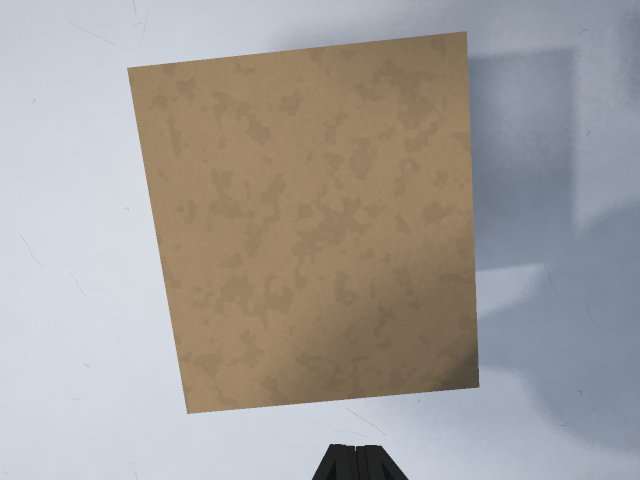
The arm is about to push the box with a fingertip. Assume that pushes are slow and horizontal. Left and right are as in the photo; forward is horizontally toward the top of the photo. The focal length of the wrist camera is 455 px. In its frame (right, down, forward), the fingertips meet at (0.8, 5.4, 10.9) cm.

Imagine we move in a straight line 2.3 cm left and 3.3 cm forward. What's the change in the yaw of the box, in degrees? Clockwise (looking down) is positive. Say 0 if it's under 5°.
16

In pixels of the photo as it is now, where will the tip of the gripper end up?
(256, 336)

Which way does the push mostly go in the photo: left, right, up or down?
up

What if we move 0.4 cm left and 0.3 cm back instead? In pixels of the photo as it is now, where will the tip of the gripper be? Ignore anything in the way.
(336, 475)

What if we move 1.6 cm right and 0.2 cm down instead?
(417, 459)
